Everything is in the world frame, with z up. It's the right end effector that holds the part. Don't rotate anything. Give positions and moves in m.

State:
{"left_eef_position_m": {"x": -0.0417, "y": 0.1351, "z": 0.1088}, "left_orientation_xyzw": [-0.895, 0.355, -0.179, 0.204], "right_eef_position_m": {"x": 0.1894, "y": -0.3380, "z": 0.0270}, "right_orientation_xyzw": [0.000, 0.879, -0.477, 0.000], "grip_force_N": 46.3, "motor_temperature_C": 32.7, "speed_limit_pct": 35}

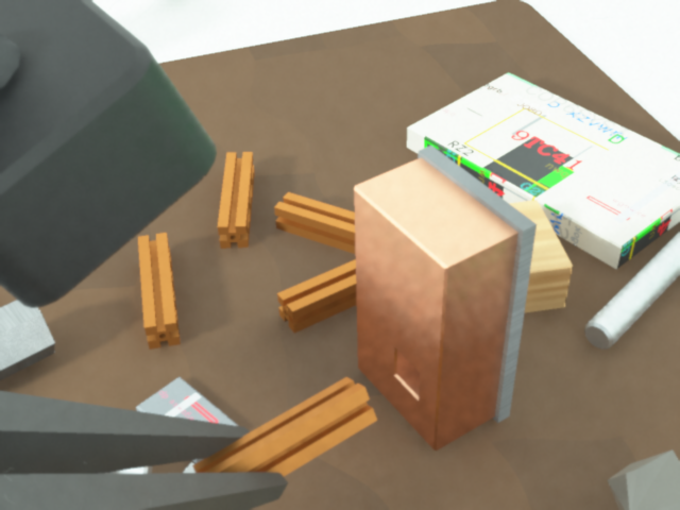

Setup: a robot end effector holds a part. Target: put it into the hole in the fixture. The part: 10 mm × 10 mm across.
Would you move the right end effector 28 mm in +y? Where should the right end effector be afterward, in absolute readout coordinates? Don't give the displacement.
{"x": 0.1894, "y": -0.3100, "z": 0.0270}

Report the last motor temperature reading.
32.7 C
